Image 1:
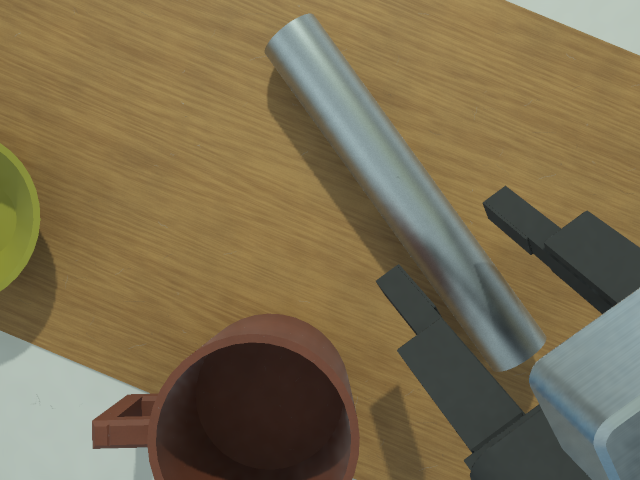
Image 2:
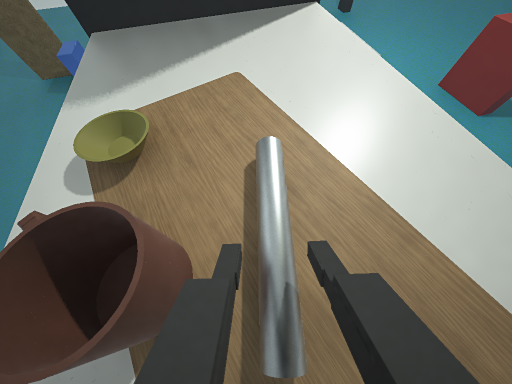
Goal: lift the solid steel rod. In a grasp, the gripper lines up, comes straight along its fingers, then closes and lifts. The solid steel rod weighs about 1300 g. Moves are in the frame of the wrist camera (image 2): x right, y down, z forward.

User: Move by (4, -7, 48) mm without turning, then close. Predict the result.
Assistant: It's held firmly, and lifts cleanly.

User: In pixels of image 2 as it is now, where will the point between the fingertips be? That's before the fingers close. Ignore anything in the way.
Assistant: (273, 227)
